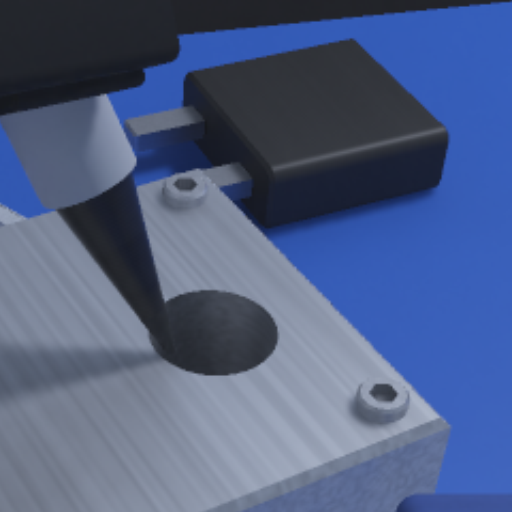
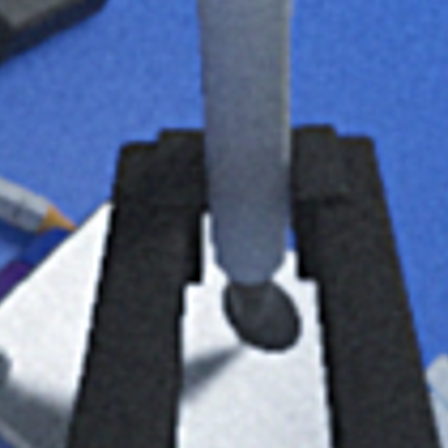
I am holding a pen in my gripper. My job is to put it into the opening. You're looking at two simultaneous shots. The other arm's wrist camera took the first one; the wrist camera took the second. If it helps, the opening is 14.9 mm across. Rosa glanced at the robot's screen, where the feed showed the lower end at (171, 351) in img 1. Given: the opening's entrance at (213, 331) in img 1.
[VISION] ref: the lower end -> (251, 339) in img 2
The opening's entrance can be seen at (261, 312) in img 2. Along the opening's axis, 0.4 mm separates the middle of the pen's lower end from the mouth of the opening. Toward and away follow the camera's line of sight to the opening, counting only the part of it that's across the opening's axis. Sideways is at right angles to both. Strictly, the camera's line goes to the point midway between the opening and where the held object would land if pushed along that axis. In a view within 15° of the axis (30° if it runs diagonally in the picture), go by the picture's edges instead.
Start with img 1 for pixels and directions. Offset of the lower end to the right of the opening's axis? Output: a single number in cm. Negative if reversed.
-0.5

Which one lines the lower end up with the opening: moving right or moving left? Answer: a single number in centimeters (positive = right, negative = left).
0.5

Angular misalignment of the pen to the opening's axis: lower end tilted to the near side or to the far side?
Near side

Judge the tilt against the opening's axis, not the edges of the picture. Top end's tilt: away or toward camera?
away

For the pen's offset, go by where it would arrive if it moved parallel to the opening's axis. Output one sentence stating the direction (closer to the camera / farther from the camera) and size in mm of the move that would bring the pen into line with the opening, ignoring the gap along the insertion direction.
Move it 4 mm farther from the camera.

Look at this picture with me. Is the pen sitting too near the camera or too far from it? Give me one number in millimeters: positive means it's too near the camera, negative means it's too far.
+4 mm

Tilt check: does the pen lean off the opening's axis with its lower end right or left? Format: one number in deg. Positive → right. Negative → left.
26

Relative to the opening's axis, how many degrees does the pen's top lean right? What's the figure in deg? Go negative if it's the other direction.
-26
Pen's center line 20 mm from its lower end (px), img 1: (95, 195)
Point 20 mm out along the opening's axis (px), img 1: (224, 185)
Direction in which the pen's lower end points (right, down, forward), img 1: [0.40, 0.78, 0.48]
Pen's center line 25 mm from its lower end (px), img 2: (249, 236)
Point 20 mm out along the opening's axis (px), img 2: (326, 237)
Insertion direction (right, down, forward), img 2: [-0.50, 0.68, 0.53]
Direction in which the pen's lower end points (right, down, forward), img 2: [-0.03, 0.75, 0.66]
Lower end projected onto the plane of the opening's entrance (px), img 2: (250, 341)
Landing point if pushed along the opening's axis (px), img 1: (171, 354)

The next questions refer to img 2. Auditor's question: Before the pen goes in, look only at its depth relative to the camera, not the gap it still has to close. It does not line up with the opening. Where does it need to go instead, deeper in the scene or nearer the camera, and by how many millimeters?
Deeper in the scene, 6 mm

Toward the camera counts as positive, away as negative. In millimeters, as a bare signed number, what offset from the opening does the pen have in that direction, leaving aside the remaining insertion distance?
6
